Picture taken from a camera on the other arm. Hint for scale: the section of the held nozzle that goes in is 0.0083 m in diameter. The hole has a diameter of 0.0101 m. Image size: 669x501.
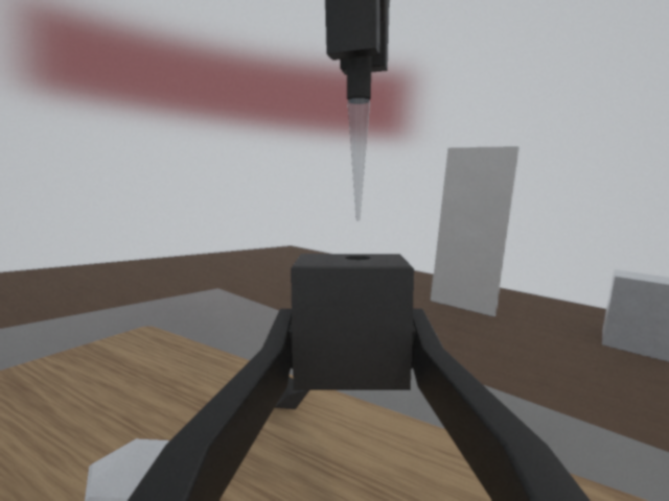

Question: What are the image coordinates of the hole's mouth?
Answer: (357, 257)
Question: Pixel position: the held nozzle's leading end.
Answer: (358, 220)
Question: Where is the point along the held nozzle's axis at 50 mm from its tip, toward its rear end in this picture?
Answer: (358, 81)
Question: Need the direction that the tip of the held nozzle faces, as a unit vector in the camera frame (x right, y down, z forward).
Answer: [0.00, 0.99, 0.14]
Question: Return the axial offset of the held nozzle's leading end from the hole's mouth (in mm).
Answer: 14.3 mm
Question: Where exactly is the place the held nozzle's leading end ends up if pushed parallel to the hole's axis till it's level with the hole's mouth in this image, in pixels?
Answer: (357, 257)
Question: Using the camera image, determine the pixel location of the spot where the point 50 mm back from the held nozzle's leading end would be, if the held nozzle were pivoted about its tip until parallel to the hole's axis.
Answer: (358, 81)
